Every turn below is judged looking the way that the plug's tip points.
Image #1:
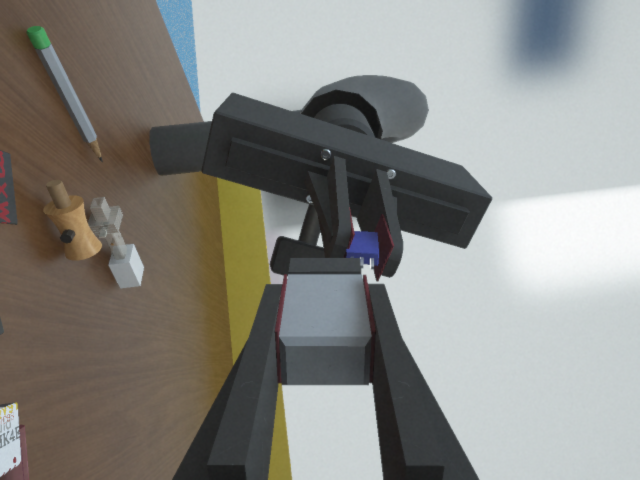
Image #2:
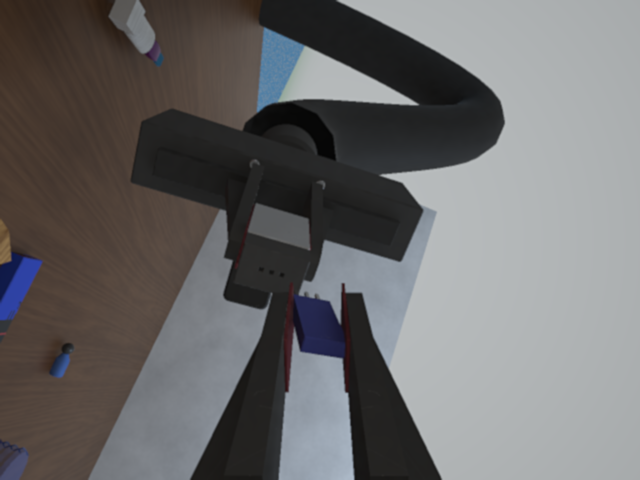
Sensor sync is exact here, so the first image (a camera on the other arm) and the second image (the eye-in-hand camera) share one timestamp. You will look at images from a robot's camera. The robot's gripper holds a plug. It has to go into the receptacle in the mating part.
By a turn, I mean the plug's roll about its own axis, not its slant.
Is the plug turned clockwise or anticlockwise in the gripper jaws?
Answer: Clockwise
